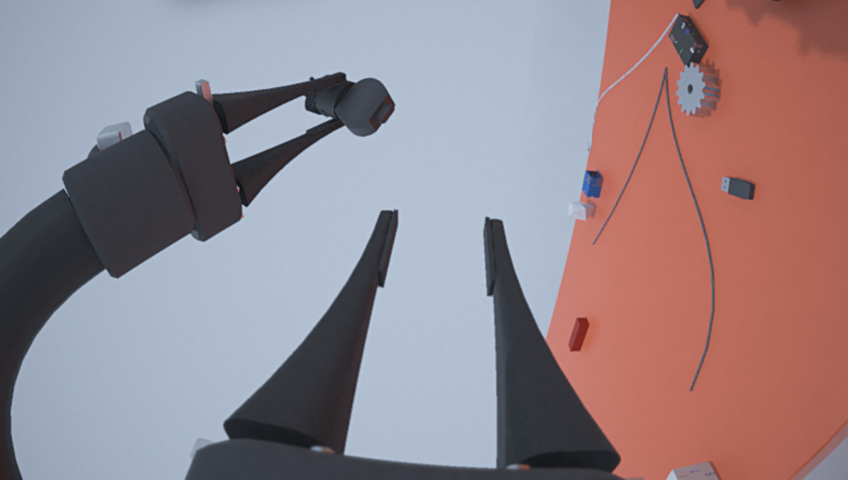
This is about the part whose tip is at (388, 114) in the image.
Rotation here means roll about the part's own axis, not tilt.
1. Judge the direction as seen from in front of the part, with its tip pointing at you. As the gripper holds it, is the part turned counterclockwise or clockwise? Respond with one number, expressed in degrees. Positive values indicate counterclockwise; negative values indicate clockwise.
32
